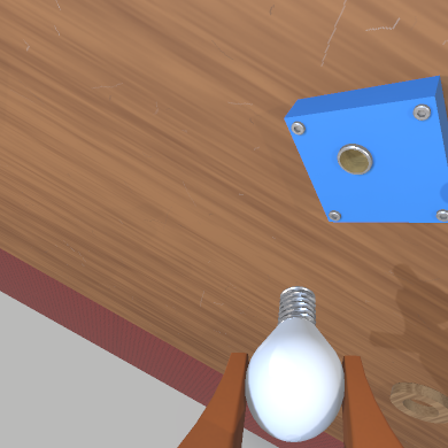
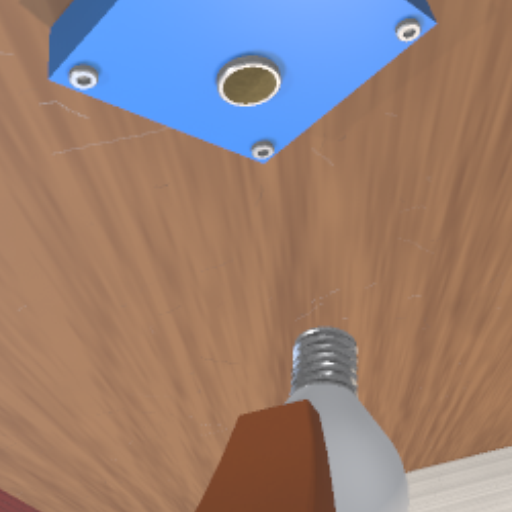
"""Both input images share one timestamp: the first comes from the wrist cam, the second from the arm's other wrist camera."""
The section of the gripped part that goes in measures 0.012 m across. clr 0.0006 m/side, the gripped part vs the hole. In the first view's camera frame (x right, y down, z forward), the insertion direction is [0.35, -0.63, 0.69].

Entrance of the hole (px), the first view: (353, 161)
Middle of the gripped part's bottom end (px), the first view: (297, 296)
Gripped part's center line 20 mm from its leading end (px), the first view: (295, 355)
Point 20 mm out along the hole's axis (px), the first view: (340, 191)
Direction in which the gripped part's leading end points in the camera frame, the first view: [0.01, -0.59, 0.80]
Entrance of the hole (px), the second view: (249, 86)
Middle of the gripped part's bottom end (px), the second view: (325, 345)
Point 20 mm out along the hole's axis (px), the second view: (262, 150)
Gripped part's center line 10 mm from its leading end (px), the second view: (323, 393)
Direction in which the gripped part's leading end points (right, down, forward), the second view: [0.01, -0.59, 0.80]
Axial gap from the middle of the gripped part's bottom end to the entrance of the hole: 68 mm
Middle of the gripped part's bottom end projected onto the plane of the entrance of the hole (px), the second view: (266, 78)
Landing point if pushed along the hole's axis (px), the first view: (352, 169)
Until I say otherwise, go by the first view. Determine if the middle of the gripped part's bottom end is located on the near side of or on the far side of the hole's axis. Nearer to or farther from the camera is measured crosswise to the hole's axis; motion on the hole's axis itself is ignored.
Far side
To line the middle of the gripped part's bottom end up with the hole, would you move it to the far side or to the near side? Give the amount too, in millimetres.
Near side, 4 mm
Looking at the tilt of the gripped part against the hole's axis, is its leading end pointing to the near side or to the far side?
Far side
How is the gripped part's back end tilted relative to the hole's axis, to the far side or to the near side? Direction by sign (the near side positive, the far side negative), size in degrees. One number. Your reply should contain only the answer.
+11
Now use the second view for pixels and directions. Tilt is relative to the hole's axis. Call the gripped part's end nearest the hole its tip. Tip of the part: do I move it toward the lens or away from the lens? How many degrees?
Toward the lens, 17°
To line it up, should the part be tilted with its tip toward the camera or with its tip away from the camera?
Tilt it 17° with its tip toward the camera.
